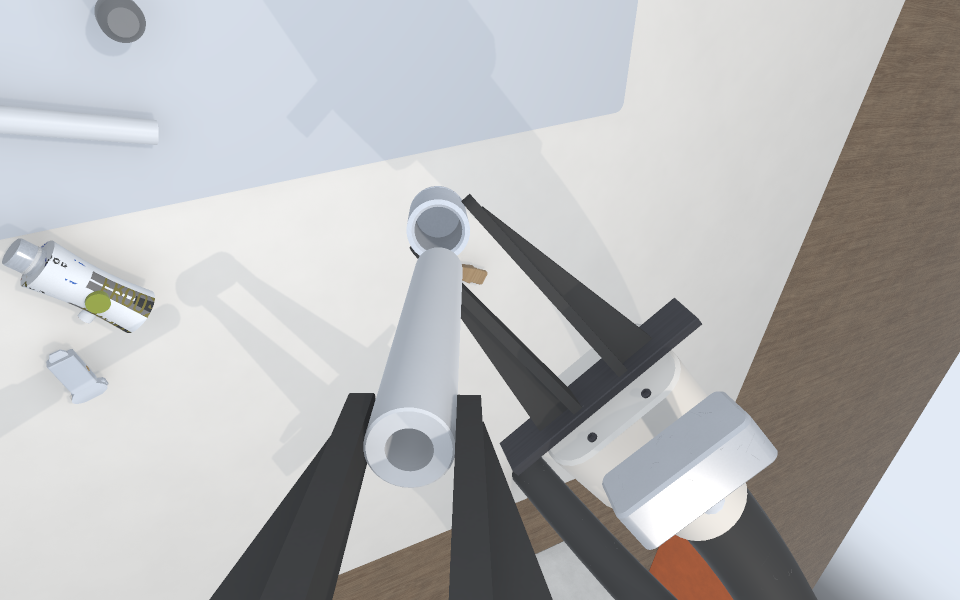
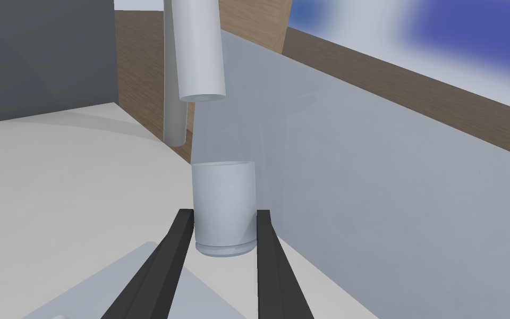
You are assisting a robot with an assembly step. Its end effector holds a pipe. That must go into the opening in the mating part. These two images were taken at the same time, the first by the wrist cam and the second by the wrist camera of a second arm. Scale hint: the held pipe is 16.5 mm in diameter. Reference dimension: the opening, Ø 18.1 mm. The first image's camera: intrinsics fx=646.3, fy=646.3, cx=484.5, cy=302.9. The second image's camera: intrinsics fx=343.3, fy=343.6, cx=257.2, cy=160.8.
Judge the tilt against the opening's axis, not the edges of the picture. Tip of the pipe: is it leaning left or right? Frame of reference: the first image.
Right.

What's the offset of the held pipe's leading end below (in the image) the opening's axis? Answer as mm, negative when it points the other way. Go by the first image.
8.4
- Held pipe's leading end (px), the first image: (438, 270)
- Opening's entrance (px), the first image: (438, 231)
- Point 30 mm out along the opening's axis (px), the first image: (439, 251)
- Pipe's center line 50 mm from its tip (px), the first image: (430, 321)
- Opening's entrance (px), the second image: (223, 163)
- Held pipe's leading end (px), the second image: (203, 98)
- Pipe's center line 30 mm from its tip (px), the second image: (196, 14)
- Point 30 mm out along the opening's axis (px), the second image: (219, 84)
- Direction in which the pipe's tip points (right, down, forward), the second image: [0.08, 1.00, 0.02]
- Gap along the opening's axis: 24.1 mm
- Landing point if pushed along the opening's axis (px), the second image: (206, 165)
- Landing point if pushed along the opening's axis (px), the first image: (438, 252)

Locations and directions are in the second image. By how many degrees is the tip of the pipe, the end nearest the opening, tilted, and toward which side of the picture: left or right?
2° to the right
